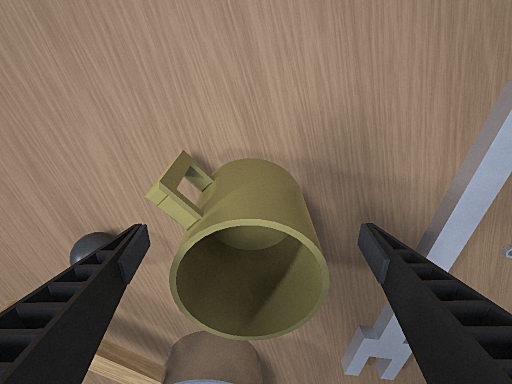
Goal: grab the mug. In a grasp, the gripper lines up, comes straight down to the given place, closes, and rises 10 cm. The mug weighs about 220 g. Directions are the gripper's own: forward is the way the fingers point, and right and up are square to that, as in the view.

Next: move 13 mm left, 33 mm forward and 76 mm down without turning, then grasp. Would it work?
No
